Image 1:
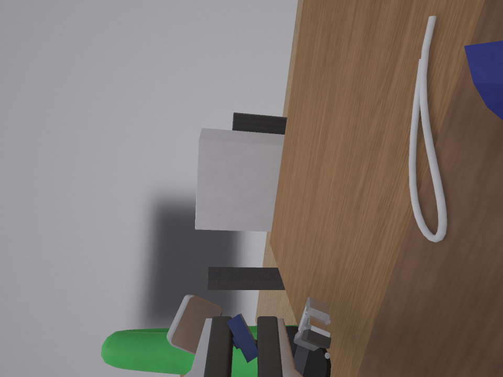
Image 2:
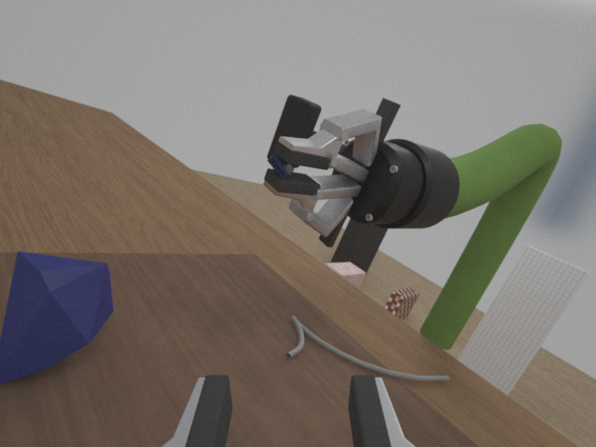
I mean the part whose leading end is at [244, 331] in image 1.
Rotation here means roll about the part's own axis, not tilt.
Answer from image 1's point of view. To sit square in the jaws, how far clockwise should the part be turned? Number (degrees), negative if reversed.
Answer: +30

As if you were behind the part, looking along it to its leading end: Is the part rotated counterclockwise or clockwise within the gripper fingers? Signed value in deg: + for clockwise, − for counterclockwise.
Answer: -30

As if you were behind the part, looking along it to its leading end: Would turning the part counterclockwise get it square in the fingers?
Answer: no

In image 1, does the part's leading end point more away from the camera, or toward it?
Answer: away
